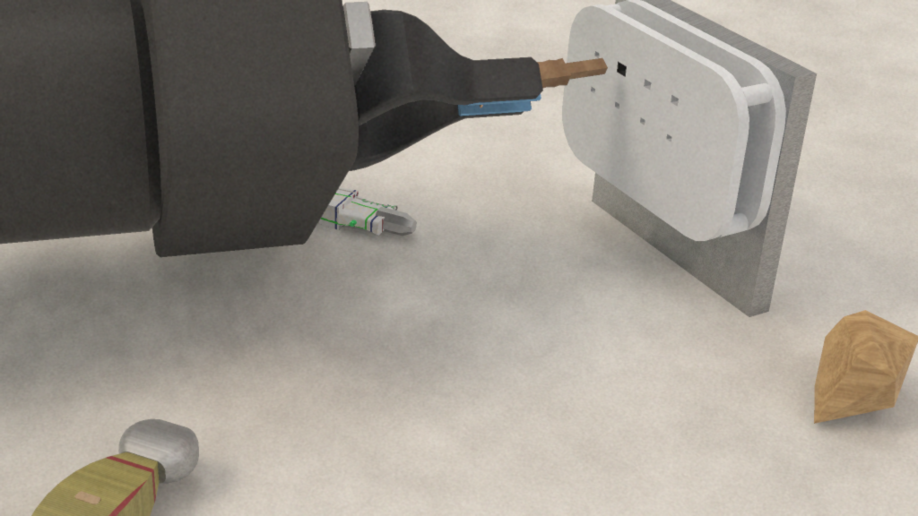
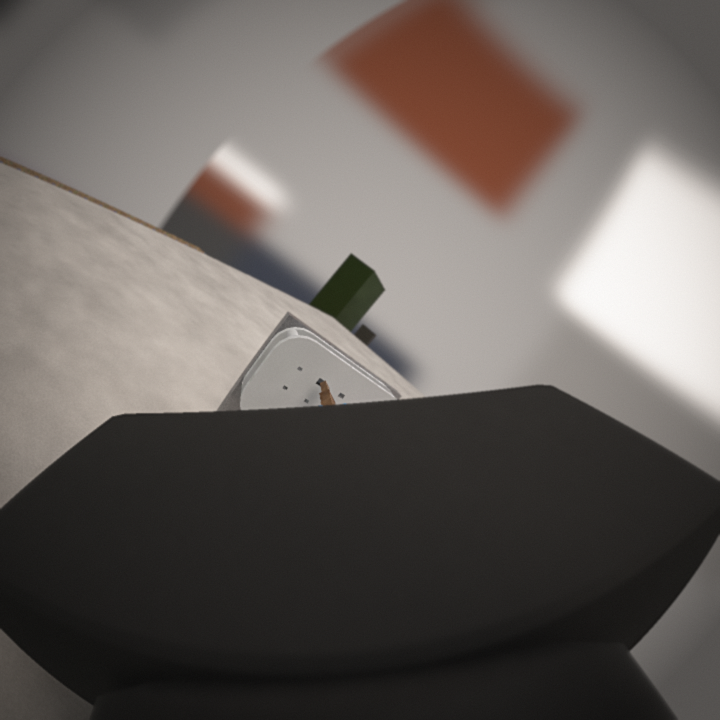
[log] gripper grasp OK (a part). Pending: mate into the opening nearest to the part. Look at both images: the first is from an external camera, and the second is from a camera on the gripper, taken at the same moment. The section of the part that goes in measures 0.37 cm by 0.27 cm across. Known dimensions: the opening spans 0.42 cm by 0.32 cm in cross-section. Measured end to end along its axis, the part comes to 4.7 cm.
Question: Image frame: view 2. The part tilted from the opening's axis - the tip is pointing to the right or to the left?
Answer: Right
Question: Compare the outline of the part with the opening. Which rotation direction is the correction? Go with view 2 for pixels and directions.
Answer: Counterclockwise
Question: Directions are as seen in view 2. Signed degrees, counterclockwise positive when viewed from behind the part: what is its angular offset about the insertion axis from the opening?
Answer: -27
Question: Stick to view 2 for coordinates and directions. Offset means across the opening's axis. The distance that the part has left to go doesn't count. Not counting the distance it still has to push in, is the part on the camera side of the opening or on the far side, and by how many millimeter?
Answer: On the camera side, 1 mm.
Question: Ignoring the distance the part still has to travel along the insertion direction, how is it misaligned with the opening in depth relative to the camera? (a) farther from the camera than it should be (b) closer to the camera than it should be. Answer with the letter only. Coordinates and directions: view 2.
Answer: b
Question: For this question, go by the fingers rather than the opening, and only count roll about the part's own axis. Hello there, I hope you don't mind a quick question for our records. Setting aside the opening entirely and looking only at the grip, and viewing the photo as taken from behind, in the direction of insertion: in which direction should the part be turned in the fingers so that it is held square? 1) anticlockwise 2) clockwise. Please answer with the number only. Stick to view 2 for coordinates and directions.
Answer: 2
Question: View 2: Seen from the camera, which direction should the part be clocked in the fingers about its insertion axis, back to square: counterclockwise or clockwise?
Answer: clockwise
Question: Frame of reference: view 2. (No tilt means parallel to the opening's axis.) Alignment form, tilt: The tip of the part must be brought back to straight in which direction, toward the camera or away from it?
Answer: The tip must be brought back 5° toward the camera.
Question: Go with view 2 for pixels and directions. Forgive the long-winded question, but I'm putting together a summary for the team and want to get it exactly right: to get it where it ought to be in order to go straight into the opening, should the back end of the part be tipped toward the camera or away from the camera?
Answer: Away
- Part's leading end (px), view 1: [604, 65]
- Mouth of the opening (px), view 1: [621, 69]
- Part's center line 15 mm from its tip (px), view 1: [556, 72]
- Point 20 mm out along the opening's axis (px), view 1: [562, 79]
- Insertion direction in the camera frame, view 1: [0.87, -0.21, 0.46]
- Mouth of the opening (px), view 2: [321, 382]
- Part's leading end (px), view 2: [324, 385]
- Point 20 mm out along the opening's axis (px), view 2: [330, 404]
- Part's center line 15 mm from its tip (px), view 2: [327, 400]
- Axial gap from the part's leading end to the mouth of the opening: 0.6 cm
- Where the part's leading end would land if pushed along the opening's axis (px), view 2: [322, 379]
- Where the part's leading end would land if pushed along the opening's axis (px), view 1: [620, 63]
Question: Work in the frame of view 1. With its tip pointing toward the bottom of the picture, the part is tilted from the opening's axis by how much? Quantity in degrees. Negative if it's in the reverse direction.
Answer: 1
